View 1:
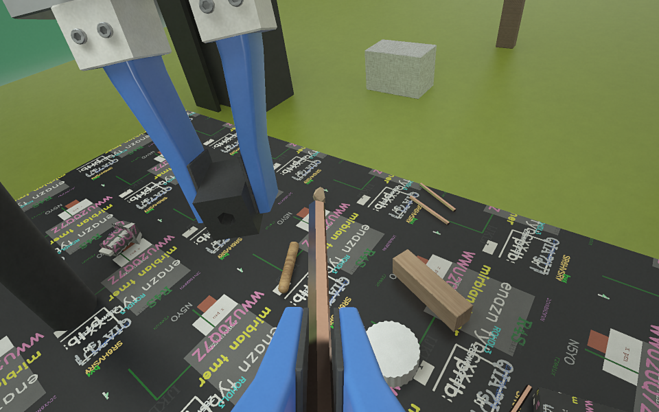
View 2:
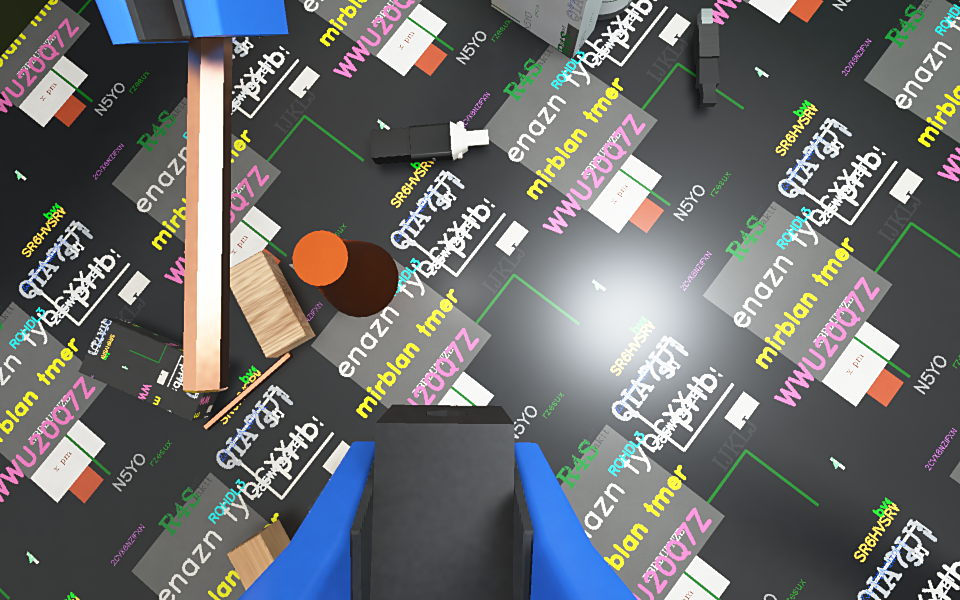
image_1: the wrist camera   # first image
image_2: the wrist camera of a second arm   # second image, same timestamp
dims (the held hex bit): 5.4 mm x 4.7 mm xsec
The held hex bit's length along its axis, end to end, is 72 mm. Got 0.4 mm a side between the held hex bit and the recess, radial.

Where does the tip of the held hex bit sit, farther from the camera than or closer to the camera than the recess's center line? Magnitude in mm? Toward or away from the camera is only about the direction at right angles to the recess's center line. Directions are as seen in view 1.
closer, 15.1 mm
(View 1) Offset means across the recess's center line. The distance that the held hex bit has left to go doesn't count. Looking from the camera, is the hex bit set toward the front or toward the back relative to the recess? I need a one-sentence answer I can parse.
It is set toward the front.
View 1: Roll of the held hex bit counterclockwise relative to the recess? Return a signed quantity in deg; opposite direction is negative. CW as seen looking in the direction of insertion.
-1
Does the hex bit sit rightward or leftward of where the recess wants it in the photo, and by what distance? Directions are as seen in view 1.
Rightward, 28.0 mm
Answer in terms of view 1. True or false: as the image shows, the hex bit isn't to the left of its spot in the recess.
True
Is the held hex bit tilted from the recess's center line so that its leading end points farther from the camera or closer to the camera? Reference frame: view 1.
farther
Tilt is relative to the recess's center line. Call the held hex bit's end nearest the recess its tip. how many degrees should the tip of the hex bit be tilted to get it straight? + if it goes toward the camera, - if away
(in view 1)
+2°
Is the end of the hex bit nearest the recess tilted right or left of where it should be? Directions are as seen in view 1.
left
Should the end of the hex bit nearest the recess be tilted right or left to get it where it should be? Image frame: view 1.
right
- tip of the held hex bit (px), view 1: x=317, y=206
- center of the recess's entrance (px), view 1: x=226, y=219
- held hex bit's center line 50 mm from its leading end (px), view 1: x=319, y=355
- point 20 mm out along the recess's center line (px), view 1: x=212, y=264
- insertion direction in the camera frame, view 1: [0.00, -0.64, 0.77]
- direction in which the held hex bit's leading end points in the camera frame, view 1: [-0.03, -0.62, 0.78]
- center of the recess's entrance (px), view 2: x=446, y=413
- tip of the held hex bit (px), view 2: x=206, y=390
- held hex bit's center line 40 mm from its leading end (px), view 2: x=210, y=96
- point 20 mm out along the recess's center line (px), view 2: x=449, y=269
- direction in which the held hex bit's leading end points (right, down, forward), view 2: [0.02, 1.00, -0.06]
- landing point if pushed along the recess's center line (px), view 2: x=205, y=412
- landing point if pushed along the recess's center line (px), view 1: x=317, y=200
